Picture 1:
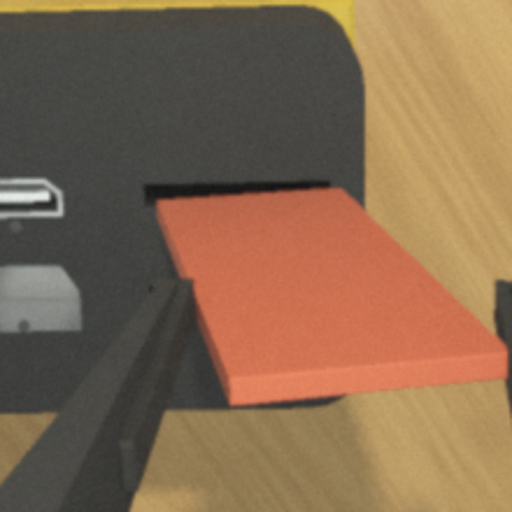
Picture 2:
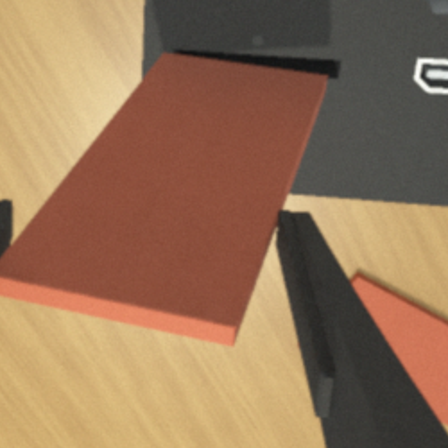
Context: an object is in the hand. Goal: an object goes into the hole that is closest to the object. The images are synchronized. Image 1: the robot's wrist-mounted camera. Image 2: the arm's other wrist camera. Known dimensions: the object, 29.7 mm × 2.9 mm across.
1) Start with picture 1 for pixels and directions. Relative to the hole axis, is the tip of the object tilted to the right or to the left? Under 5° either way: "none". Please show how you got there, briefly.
Tip at (250, 203)
50 mm back along its center line: (319, 302)
If it were straight, that would be at (239, 304)
The difference has a component of 80.1 px to the right
At about 8.27 px/mm, that's 80.1 / 8.27 = 9.7 mm
Its rear end leans asin(9.7 / 50) = 11° that way, so its tip points to the left
Answer: Left
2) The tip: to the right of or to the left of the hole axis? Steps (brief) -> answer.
Tip at (250, 203), hole at (237, 193)
Gap along the axis ≈ 4.9 mm
Pushed straight in, it lands at (251, 195)
Its miss has a component of 13.7 px to the right
Scale that way ≈ 6.13 px/mm
Offset = 13.7 / 6.13 = 2.2 mm
Answer: Right
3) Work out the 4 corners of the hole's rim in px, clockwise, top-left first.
(143, 184), (330, 180), (331, 202), (144, 206)
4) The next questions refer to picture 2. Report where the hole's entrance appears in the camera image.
(255, 64)
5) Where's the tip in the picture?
(243, 71)
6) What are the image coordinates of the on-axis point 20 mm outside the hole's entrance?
(255, 110)
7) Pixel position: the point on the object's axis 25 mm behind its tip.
(210, 129)
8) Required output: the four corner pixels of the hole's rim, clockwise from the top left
(173, 49), (341, 60), (338, 79), (172, 67)
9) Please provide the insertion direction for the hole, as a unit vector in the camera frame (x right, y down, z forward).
[0.12, -0.50, 0.86]
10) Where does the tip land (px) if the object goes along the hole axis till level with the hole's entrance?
(243, 61)
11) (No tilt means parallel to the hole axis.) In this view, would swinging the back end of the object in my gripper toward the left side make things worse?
Yes
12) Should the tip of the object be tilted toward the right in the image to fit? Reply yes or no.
no
